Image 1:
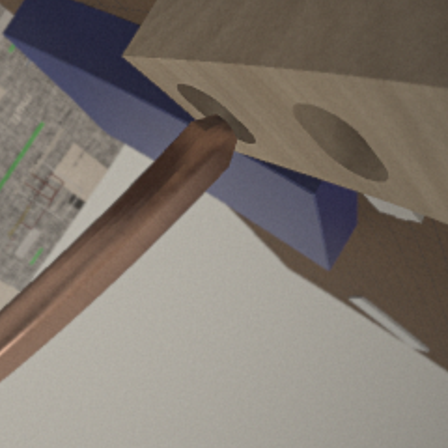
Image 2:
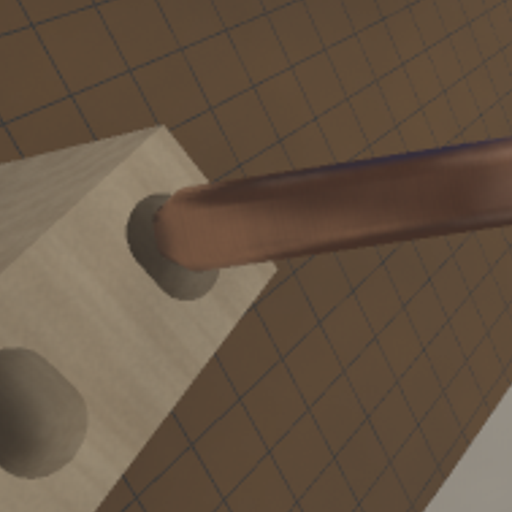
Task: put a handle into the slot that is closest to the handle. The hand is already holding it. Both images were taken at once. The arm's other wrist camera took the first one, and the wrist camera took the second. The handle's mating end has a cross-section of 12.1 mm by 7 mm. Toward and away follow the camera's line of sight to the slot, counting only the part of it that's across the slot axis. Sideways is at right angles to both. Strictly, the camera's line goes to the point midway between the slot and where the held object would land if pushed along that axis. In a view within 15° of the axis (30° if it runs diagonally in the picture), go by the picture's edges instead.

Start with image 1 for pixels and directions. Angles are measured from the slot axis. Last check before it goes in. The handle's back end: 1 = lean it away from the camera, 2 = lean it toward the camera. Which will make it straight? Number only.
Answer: 2
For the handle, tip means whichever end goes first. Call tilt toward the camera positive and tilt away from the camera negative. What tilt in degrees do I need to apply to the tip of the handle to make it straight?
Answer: -2°
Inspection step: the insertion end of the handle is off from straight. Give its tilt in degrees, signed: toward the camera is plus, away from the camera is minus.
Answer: 2°
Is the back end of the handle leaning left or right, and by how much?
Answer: Left, 11°
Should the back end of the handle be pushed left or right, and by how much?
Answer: Right, 11°
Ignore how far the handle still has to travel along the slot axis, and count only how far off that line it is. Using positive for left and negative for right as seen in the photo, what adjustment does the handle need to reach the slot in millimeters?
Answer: +2.5 mm
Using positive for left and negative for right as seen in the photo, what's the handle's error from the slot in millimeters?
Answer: -2.5 mm
